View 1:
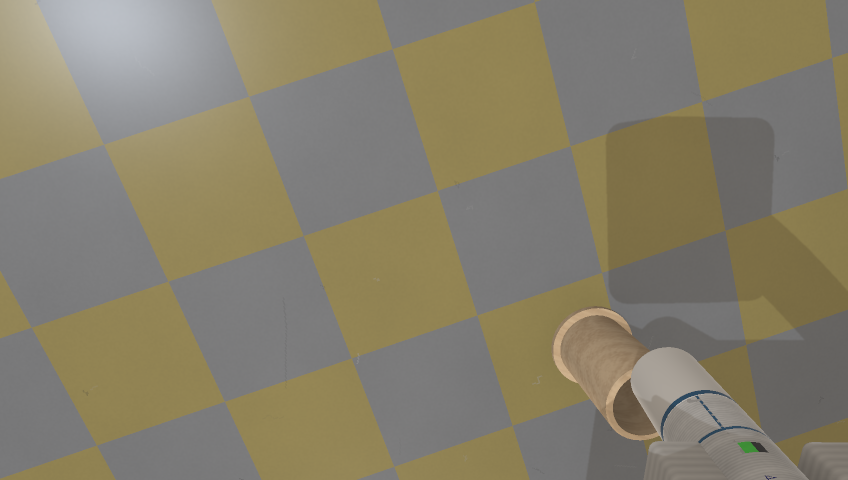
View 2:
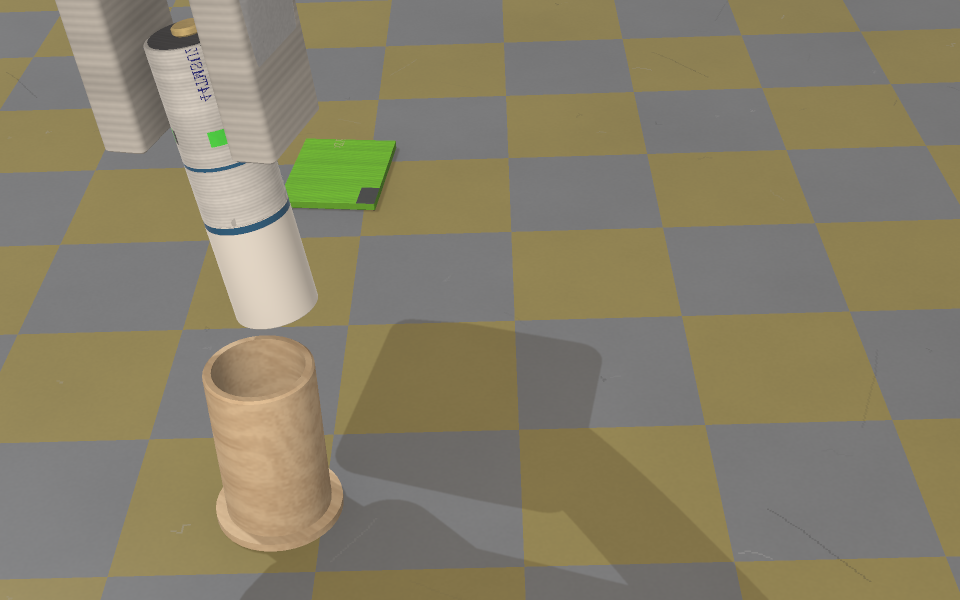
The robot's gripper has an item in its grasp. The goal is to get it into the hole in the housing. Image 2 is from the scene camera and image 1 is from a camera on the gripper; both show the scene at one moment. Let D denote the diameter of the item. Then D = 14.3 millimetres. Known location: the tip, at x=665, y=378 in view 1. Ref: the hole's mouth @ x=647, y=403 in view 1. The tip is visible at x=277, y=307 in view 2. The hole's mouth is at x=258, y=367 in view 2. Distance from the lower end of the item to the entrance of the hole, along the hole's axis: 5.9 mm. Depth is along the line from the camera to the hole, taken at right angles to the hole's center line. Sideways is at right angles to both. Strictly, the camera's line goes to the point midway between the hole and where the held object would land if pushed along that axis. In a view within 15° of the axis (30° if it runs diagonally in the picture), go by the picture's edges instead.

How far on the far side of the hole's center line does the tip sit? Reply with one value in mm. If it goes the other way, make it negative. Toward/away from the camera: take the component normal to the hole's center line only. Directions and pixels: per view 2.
8.1
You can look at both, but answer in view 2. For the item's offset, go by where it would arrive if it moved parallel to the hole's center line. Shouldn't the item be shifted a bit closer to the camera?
Yes
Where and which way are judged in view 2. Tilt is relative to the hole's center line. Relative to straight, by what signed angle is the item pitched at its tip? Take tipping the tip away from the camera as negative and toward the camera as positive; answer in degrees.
+5.5°
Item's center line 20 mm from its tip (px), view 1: x=706, y=432
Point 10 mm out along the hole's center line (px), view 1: x=671, y=429
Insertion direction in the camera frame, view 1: [-0.10, -0.23, 0.97]
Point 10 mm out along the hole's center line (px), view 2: x=250, y=318
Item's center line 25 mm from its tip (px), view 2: x=235, y=177
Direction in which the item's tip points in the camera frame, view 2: [0.19, 0.84, 0.51]
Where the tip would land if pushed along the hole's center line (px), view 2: x=281, y=335
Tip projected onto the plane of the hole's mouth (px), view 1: x=651, y=365
